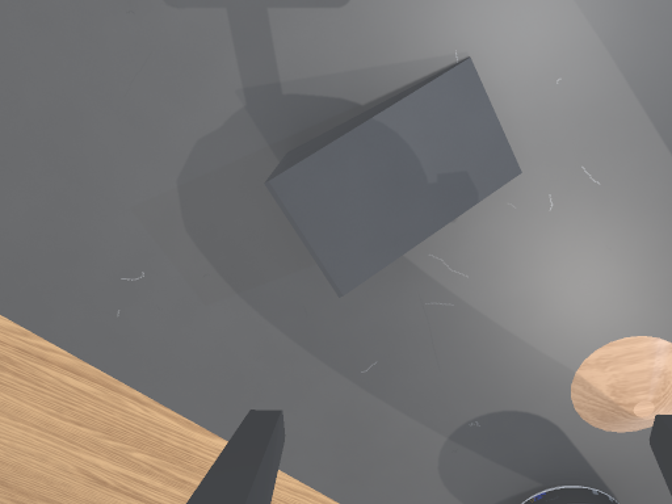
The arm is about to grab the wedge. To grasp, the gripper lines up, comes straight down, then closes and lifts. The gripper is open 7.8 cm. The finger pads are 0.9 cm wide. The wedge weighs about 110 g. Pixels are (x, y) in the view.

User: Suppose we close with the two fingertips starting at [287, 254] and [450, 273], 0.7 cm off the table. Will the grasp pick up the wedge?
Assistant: No
